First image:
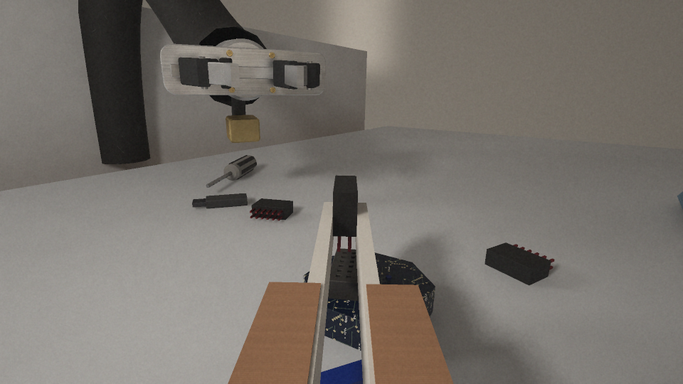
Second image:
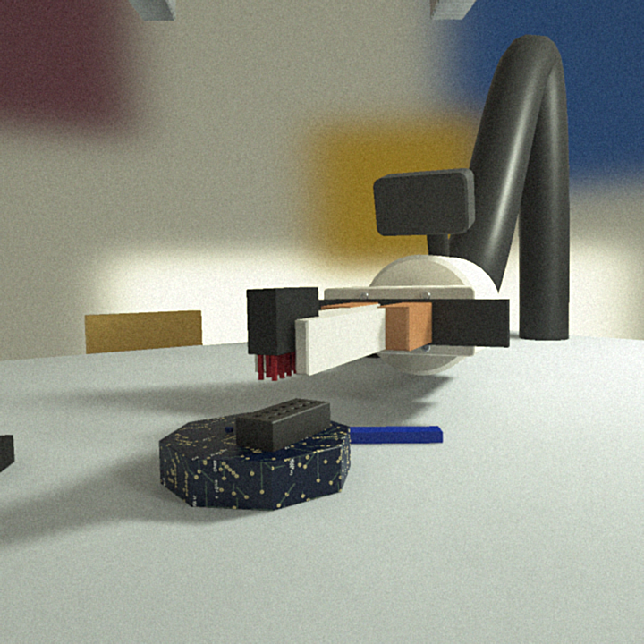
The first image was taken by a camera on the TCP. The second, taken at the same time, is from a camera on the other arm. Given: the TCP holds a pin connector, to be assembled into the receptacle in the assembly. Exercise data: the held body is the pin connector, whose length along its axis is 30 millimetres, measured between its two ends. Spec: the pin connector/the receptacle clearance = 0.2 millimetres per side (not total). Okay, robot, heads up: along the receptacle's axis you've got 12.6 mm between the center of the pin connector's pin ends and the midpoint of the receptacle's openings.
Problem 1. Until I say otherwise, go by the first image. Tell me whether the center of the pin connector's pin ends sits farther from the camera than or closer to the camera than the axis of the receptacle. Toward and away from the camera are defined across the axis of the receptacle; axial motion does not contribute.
Farther
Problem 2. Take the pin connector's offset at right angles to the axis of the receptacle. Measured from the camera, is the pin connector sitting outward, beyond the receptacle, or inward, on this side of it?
Outward
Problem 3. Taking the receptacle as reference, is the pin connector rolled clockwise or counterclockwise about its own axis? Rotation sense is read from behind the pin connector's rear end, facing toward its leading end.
Counterclockwise
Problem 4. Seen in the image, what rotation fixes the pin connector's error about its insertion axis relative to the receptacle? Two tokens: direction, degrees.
clockwise 7
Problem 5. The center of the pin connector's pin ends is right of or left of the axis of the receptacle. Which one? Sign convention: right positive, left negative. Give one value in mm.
-1
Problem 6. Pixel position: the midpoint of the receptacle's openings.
(346, 263)
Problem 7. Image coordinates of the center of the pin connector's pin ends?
(344, 240)
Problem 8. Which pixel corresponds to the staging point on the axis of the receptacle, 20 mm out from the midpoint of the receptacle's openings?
(347, 227)
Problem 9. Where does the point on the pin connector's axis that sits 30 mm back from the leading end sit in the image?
(345, 183)
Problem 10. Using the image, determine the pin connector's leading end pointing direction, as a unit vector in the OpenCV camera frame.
[-0.02, 0.96, 0.28]
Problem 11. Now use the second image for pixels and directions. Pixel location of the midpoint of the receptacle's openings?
(285, 409)
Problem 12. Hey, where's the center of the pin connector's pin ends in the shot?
(286, 374)
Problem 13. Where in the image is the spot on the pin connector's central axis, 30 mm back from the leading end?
(284, 288)
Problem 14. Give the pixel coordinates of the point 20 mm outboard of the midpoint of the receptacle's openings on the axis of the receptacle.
(283, 352)
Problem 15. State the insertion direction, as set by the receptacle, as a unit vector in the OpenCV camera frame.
[0.02, 1.00, 0.07]
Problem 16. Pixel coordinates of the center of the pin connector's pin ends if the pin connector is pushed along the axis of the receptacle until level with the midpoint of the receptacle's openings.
(287, 410)
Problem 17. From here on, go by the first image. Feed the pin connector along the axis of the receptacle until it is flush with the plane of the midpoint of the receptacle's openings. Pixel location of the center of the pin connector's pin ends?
(344, 262)
